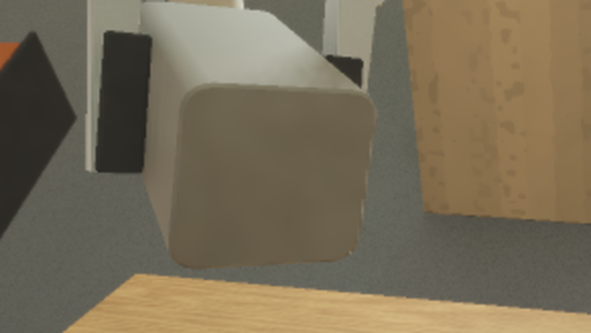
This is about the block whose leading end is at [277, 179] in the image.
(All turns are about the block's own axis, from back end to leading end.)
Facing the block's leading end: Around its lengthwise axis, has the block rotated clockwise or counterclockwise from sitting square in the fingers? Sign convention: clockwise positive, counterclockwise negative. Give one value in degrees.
-2.3
